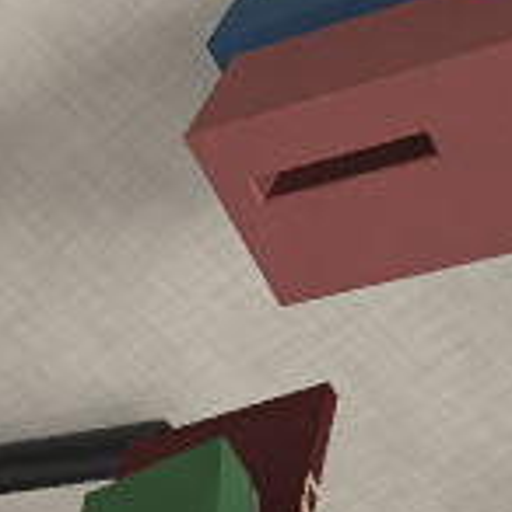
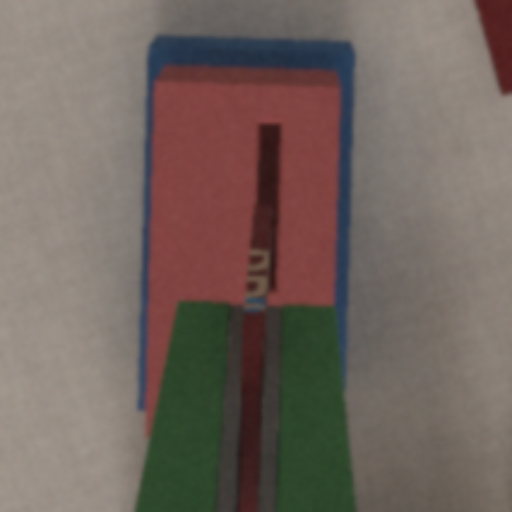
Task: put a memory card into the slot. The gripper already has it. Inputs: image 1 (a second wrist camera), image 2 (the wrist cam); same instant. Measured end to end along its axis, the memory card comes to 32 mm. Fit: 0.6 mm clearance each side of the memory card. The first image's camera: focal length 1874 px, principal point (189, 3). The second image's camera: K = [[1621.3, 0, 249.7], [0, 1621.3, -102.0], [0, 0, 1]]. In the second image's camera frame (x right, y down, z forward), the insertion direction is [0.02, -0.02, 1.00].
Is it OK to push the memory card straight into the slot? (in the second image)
No. Tilt the memory card's back end 9 degrees up in the image, pivoting on its leading end. Shift the memory card 1.4 mm up in the image. Then slide it straight in.
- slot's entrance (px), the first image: (341, 168)
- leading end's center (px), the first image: (231, 419)
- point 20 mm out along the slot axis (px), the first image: (295, 262)
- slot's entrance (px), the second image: (267, 206)
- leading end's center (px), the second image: (259, 299)
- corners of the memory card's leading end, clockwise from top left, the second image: (253, 204), (271, 205), (265, 391), (248, 391)
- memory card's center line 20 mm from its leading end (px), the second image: (254, 374)
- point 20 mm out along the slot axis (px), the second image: (265, 236)
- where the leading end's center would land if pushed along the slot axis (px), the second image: (265, 215)
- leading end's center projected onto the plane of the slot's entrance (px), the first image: (351, 167)
